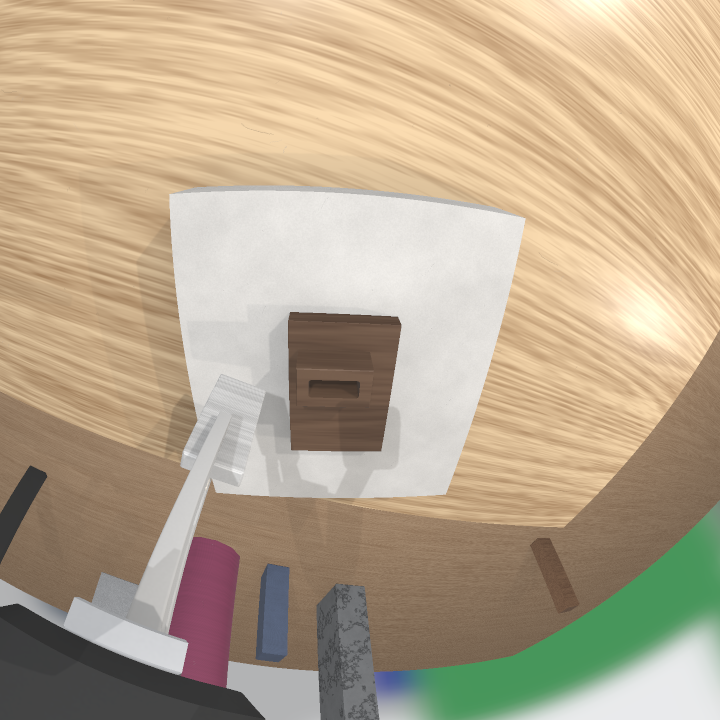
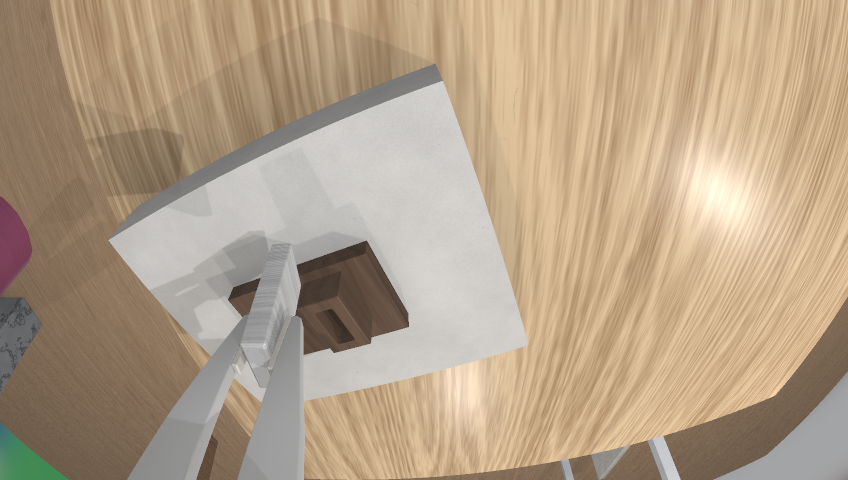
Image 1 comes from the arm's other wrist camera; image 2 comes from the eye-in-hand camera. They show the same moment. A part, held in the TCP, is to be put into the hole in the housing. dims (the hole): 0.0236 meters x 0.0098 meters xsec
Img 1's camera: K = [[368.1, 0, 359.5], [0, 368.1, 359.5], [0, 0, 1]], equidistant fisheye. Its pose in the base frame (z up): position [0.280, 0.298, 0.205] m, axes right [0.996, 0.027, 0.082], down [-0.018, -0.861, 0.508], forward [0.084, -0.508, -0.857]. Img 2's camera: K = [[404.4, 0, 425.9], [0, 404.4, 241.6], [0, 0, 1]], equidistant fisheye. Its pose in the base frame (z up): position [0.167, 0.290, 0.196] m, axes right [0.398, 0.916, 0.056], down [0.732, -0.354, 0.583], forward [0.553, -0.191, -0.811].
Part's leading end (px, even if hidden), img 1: (241, 388)
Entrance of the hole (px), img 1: (334, 389)
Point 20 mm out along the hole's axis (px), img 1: (335, 417)
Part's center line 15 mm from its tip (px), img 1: (234, 406)
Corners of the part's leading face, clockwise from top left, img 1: (222, 374), (264, 389), (260, 401), (219, 386)
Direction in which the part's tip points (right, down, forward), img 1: [-0.07, -0.45, 0.89]
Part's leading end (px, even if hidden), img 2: (287, 264)
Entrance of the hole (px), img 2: (335, 327)
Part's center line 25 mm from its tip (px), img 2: (276, 305)
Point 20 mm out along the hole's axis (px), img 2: (330, 360)
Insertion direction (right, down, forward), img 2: [-0.06, -0.58, 0.81]
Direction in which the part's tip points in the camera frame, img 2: [-0.11, -0.55, 0.83]
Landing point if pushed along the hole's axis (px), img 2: (288, 261)
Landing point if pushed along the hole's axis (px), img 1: (242, 385)
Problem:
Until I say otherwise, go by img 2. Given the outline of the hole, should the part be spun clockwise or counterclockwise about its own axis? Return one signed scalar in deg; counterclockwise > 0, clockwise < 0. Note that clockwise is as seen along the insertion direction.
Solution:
20
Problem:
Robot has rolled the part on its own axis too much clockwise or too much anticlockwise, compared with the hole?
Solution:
clockwise
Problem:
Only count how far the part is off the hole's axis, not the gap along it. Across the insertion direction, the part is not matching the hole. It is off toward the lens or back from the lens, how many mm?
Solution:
Toward the lens, 33.1 mm.
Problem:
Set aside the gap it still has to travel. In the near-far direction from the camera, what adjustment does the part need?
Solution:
Move it farther from the camera.
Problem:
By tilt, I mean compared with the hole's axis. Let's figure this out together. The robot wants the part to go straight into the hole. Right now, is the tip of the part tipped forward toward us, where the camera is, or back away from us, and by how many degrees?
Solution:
Back away from us, 3 degrees.
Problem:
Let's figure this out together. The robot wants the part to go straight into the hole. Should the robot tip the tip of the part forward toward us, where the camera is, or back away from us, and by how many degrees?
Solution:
Forward toward us, 3 degrees.
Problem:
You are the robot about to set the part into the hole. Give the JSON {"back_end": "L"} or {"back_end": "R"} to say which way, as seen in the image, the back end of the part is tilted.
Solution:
{"back_end": "R"}
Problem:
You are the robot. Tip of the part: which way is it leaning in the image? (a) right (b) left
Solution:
b
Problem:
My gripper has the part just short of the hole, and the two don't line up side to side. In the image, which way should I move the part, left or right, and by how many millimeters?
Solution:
Right, 27.0 mm
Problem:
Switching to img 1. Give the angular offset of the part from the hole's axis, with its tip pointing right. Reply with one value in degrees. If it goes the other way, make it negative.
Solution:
1
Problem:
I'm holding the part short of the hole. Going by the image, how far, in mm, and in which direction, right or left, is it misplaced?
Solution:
42.3 mm, left
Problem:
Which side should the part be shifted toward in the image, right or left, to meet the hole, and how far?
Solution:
Right, 42.3 mm
